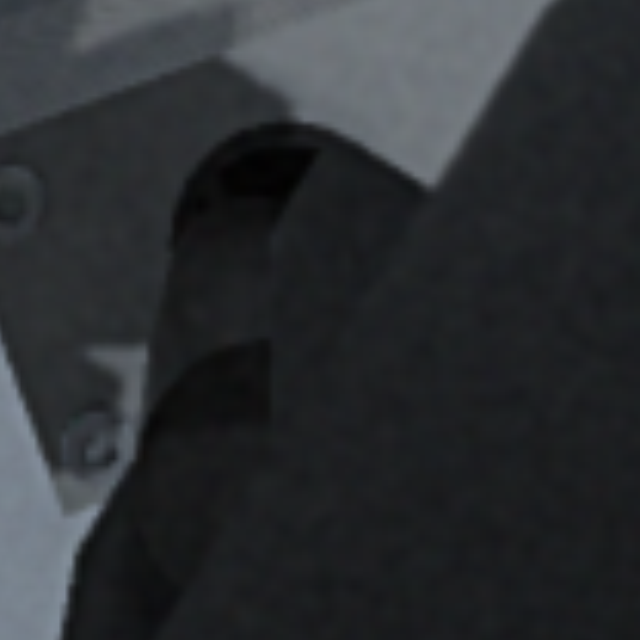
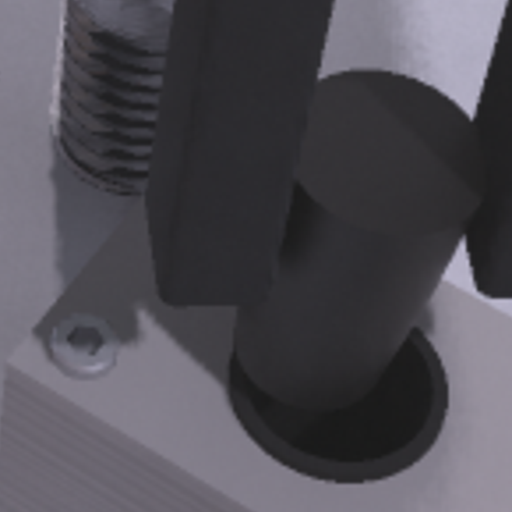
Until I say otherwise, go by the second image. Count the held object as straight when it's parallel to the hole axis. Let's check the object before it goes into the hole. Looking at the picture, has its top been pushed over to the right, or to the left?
Right
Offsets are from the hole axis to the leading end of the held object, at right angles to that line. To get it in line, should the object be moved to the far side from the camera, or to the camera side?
To the camera side, 1 mm.
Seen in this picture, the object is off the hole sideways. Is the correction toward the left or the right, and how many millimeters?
Toward the right, 4 mm
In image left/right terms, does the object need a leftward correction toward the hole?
No
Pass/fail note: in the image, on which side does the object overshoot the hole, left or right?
Left
